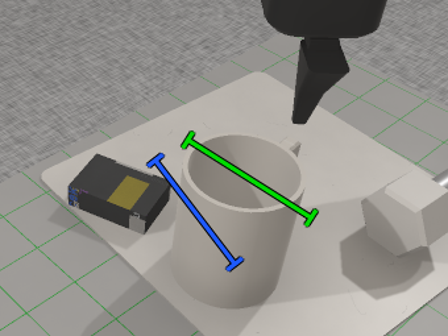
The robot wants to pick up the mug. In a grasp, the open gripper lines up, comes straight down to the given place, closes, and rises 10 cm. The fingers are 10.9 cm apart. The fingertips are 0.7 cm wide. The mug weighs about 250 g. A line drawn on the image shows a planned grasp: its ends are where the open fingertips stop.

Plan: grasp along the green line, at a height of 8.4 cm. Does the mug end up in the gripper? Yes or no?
Yes
